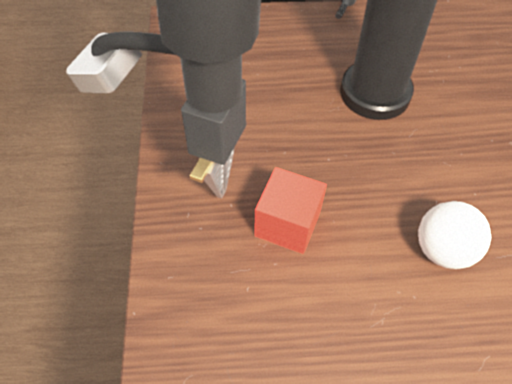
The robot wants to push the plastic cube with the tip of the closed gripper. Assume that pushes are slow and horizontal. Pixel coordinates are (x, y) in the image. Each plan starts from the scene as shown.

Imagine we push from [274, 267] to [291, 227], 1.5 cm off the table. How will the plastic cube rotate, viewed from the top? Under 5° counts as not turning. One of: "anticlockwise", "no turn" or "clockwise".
anticlockwise

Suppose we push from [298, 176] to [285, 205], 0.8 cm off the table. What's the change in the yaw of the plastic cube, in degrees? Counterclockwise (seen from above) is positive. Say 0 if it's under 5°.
11

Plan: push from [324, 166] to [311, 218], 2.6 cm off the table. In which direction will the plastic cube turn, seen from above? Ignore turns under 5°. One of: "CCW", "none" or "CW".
CW

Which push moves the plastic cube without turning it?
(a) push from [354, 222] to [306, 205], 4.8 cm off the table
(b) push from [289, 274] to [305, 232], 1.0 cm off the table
(a)

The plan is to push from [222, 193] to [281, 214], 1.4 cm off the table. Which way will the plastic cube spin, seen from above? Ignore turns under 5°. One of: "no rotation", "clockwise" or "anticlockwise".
no rotation

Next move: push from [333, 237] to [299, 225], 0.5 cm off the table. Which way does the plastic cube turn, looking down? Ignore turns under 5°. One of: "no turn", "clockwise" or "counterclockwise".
no turn

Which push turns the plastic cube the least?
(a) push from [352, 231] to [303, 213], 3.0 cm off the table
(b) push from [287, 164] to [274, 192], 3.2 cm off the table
(a)
